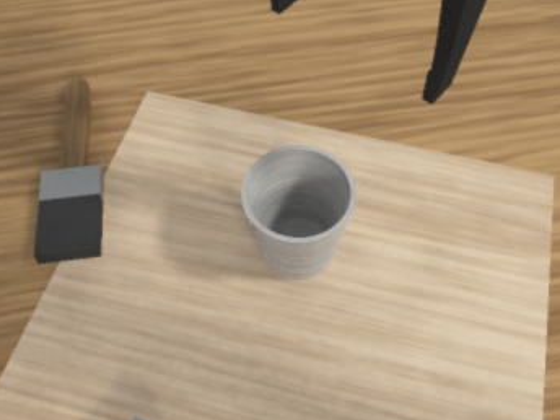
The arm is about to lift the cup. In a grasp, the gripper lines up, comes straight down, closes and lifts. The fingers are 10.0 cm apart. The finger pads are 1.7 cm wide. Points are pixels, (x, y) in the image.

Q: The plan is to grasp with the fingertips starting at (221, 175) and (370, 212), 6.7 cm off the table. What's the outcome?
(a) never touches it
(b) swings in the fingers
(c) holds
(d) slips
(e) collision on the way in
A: c
